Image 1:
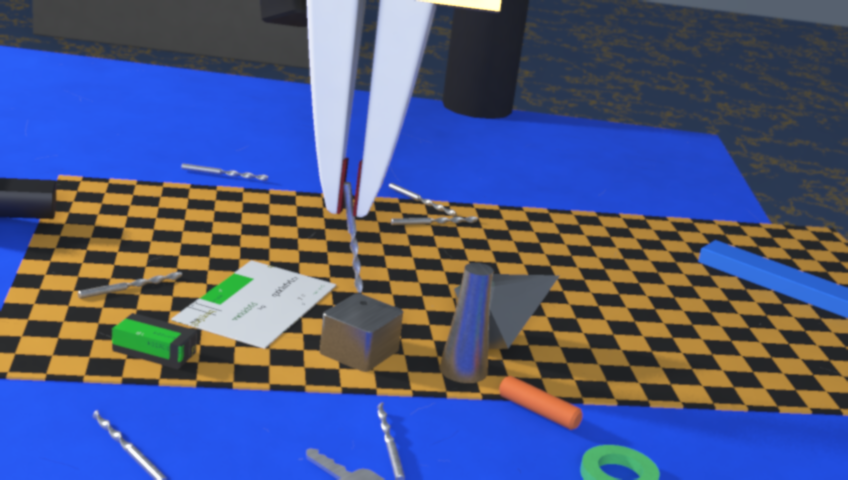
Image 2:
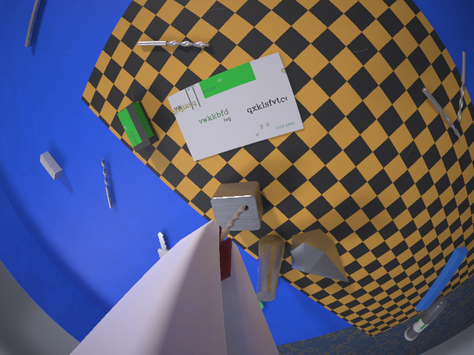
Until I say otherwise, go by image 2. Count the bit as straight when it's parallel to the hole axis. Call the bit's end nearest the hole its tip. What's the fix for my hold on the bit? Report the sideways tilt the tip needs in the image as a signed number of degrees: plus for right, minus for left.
-9°
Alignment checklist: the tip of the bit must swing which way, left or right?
left
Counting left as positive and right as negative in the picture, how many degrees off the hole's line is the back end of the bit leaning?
9°
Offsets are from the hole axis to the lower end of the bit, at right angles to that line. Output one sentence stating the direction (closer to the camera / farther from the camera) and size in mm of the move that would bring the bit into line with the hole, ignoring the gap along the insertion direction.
Move it 3.5 mm farther from the camera.
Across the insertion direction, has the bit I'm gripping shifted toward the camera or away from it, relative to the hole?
It has shifted toward the camera.
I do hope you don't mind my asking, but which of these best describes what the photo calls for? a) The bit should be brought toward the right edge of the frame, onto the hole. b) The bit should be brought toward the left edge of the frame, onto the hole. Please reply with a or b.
a
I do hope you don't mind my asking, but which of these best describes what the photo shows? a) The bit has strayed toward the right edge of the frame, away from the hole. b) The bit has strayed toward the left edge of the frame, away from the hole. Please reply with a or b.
b
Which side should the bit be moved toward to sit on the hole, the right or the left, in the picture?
right
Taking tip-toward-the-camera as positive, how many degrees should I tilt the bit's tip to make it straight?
8 degrees
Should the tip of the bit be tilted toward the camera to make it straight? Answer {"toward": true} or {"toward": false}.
{"toward": true}
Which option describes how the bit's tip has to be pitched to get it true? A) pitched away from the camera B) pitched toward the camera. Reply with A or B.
B
